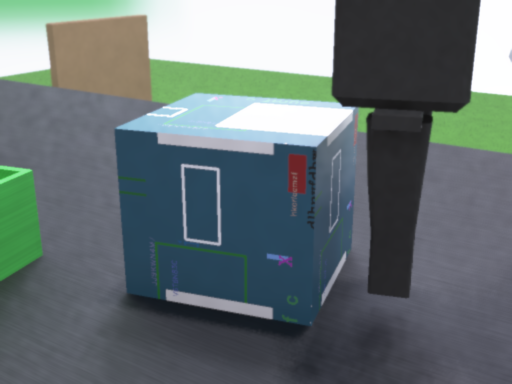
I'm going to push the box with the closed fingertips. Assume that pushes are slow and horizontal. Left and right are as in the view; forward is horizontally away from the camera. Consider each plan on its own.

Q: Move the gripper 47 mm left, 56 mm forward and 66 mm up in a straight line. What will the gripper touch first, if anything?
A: The box

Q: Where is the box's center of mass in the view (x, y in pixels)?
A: (246, 195)

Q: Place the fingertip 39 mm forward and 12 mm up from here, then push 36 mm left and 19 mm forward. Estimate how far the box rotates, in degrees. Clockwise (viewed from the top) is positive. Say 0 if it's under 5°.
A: -9

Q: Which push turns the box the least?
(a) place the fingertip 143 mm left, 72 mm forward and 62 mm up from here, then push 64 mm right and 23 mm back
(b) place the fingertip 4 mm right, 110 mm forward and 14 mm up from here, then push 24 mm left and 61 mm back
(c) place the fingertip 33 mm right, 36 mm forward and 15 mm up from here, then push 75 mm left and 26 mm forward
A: (a)

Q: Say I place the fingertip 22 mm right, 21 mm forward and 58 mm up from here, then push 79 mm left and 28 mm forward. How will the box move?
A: It slides, and turns counterclockwise by about 5° (seen from above).

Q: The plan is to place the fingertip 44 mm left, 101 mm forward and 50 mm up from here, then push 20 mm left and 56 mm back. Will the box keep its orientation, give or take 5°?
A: Yes.

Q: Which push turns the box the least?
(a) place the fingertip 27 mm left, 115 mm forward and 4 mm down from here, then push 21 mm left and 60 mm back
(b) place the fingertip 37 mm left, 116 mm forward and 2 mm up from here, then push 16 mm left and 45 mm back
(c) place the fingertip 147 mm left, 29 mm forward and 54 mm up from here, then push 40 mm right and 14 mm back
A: (b)
